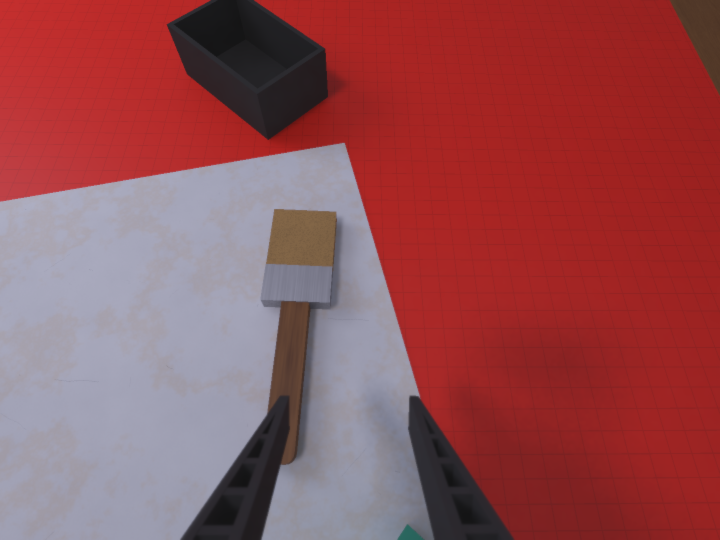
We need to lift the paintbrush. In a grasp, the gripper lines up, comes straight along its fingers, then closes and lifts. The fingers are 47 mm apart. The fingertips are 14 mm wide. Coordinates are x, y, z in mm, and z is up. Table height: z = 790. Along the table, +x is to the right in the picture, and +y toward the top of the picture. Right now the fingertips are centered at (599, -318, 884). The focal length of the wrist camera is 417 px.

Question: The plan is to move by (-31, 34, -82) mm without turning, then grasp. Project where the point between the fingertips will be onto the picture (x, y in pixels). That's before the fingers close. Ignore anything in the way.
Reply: (299, 370)

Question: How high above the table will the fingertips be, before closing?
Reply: 12 mm

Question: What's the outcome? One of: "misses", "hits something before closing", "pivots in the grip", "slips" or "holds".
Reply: holds
